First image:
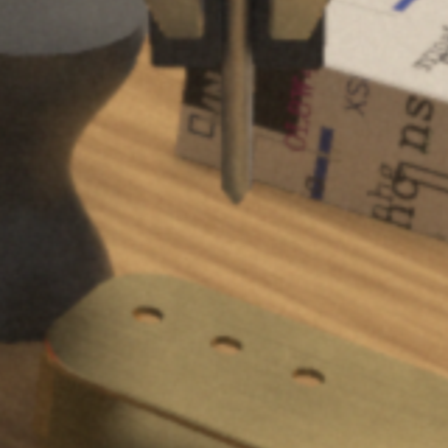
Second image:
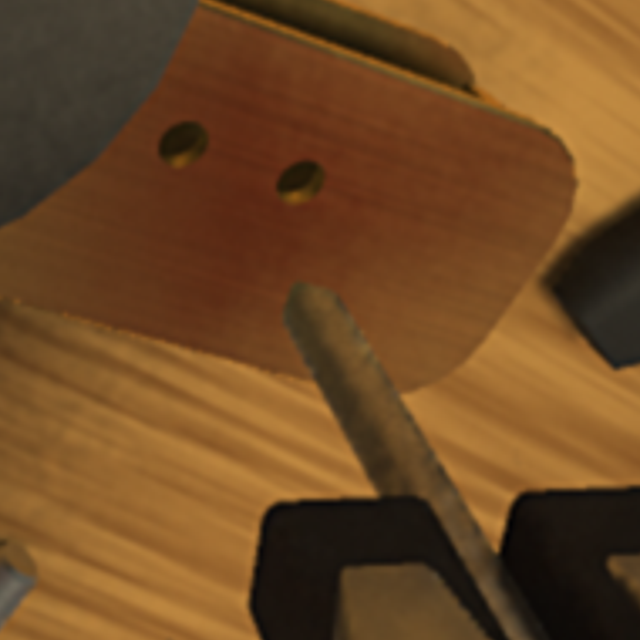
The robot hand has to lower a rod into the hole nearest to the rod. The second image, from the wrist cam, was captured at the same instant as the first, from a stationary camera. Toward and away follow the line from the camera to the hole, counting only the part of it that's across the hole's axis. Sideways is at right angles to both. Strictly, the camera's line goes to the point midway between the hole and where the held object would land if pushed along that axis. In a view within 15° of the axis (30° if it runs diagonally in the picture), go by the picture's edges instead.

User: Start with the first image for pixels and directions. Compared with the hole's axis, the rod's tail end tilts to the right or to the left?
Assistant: Left
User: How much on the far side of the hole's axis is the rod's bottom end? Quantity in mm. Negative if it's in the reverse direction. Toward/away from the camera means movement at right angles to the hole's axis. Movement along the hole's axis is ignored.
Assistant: 3.0
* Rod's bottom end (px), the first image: (235, 203)
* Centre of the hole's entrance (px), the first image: (226, 344)
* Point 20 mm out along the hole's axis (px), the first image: (242, 238)
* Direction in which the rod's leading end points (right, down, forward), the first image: [0.09, 0.88, 0.47]
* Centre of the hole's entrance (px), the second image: (183, 143)
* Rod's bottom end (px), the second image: (298, 287)
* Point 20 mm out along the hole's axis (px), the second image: (285, 280)
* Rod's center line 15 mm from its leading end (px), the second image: (381, 432)
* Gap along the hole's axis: 24.4 mm
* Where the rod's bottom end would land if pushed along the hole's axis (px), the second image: (170, 118)
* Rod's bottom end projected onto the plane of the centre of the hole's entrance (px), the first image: (217, 333)
